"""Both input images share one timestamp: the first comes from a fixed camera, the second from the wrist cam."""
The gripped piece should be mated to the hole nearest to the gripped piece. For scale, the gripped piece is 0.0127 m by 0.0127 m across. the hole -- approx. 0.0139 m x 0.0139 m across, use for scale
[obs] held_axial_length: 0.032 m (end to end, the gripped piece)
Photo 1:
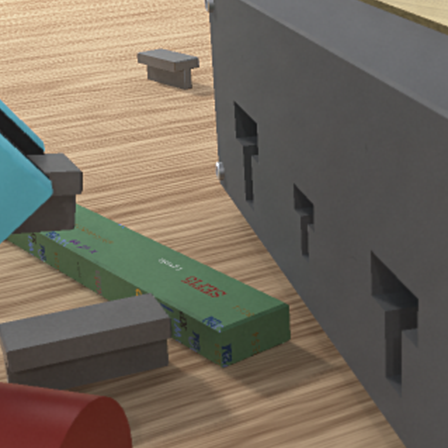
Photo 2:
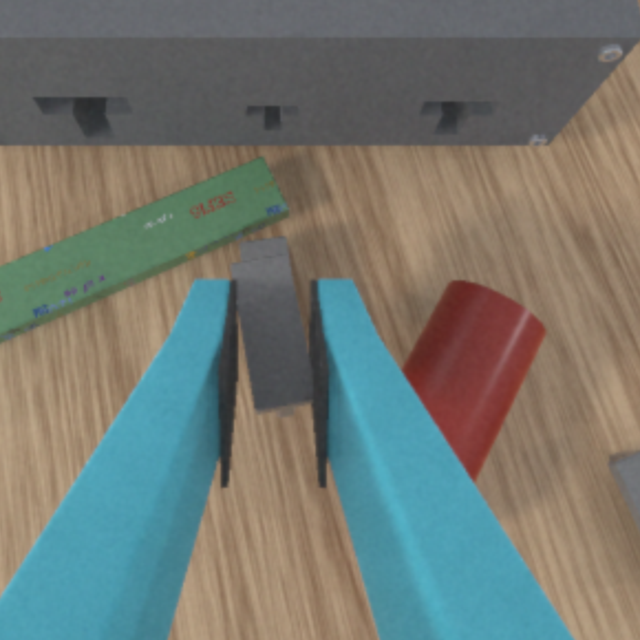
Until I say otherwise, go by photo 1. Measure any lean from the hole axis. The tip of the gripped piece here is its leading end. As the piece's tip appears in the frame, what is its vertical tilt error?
Tip tilted down
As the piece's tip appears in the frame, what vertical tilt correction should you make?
Tip tilted up
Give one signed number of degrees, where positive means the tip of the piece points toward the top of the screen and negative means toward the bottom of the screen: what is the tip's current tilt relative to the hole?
-3.3
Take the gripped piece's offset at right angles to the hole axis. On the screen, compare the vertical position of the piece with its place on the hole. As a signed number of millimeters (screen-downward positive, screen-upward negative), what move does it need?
+11.7 mm
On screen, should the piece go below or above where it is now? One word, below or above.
below
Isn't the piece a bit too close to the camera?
Yes
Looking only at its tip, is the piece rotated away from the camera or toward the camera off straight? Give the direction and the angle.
Away from the camera, 12.7°
